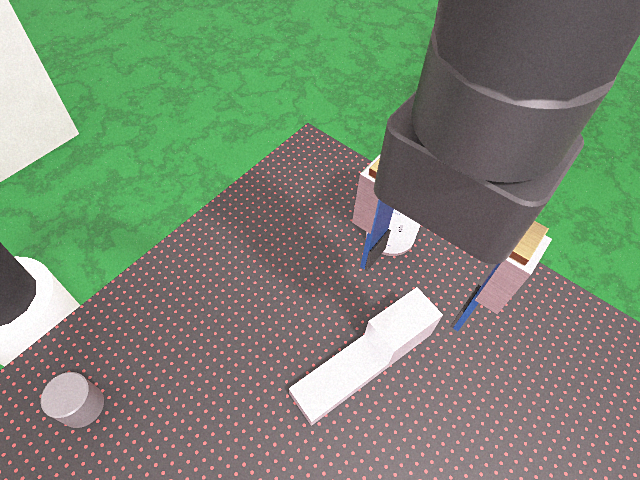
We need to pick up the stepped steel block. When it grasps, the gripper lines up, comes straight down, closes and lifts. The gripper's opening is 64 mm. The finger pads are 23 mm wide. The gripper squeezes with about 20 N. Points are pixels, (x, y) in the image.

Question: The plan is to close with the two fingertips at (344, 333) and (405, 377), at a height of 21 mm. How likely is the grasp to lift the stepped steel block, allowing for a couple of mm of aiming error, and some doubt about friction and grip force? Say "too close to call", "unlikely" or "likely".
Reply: too close to call
